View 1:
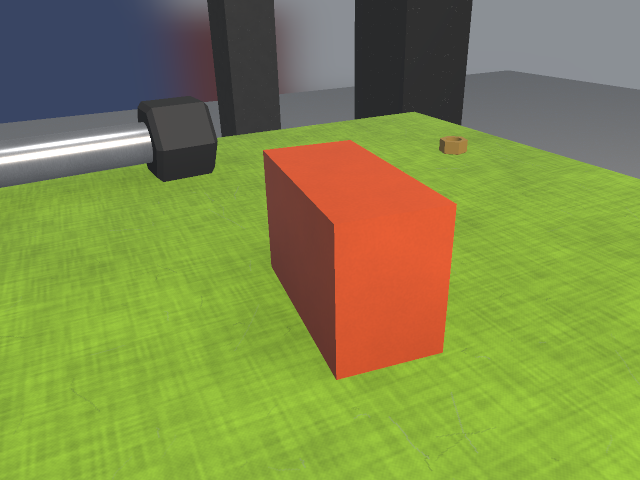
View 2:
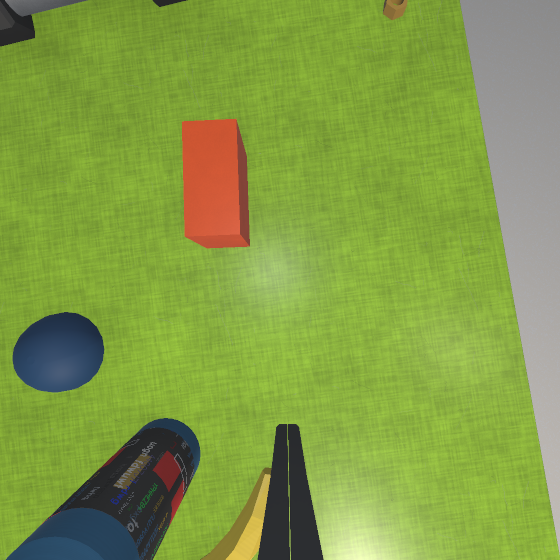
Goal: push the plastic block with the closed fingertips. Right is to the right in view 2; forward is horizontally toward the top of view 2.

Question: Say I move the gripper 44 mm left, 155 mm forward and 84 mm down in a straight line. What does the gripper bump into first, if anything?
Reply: The plastic block
